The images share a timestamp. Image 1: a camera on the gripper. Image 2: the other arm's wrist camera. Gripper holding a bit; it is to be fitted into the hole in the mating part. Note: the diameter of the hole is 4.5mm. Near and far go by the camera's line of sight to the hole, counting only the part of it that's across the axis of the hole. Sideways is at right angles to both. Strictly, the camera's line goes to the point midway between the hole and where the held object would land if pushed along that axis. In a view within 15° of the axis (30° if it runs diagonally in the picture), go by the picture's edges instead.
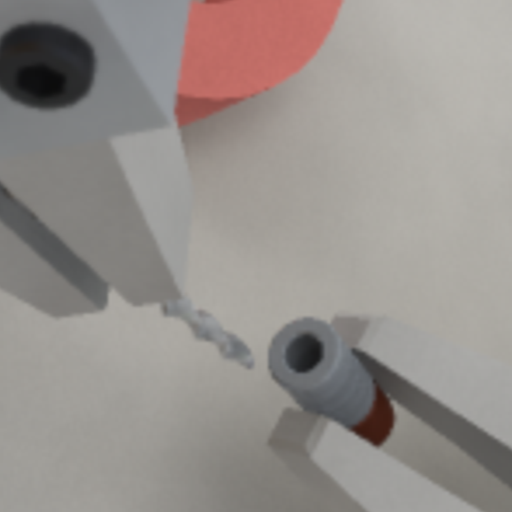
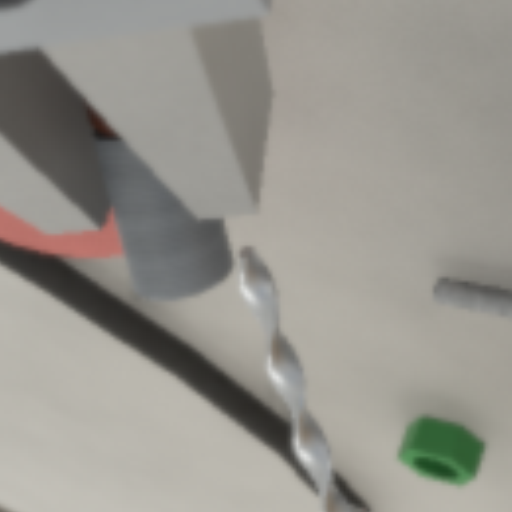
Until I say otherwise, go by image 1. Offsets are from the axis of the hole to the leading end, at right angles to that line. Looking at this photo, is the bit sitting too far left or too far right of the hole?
It's sitting too far left.

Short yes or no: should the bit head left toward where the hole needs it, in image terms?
No

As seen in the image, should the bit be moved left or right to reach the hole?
Right

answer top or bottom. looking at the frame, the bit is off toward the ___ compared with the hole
bottom

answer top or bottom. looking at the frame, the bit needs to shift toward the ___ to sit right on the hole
top

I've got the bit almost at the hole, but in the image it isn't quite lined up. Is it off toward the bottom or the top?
bottom

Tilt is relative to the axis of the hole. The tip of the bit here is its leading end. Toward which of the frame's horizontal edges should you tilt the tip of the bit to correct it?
Toward the bottom edge
